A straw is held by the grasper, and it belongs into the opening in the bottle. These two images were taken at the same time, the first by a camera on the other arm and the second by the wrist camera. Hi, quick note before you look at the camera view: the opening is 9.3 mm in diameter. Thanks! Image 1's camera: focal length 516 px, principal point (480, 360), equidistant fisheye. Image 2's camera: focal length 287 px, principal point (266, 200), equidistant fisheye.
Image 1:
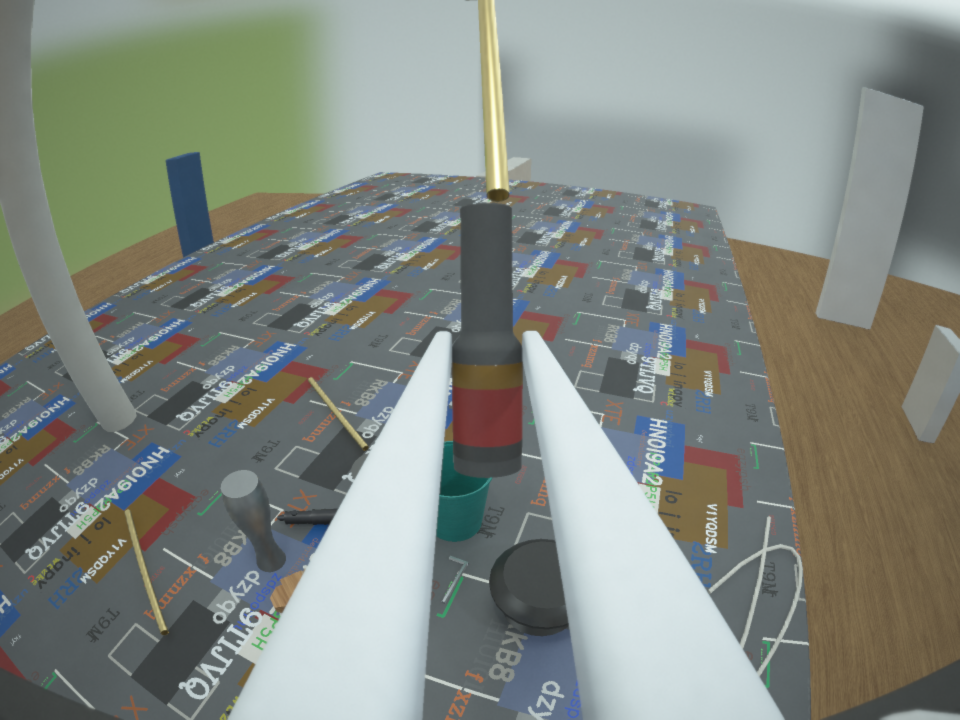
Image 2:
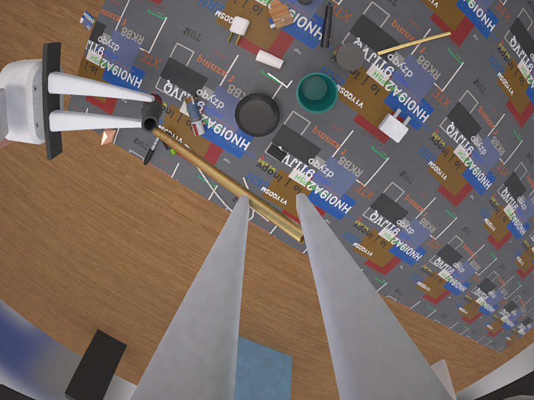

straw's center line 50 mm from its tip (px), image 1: (490, 72)
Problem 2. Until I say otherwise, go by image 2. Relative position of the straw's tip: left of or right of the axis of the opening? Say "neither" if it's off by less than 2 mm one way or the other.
right
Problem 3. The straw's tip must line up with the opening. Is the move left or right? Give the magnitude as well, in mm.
left, 5.0 mm
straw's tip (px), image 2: (156, 130)
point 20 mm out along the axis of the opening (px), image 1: (485, 132)
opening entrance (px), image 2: (149, 124)
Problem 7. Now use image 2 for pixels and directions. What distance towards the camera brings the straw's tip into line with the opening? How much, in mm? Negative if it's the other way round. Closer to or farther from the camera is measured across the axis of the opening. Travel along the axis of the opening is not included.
+3.1
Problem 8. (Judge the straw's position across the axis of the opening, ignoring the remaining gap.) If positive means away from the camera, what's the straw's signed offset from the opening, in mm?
+3.1 mm
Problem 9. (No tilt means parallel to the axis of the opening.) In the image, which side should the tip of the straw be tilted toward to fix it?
Right
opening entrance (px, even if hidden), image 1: (486, 207)
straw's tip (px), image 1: (498, 195)
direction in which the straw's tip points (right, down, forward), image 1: [0.03, 0.95, -0.31]
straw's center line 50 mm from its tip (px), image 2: (191, 156)
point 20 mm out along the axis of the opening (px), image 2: (148, 133)
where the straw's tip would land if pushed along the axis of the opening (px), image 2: (156, 128)
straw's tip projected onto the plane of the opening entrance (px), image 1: (498, 210)
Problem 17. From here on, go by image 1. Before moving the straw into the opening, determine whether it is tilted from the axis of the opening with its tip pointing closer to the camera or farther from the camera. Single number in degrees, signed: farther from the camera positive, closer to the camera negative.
-25
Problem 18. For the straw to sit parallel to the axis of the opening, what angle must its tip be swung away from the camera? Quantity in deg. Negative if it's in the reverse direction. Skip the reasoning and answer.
+25
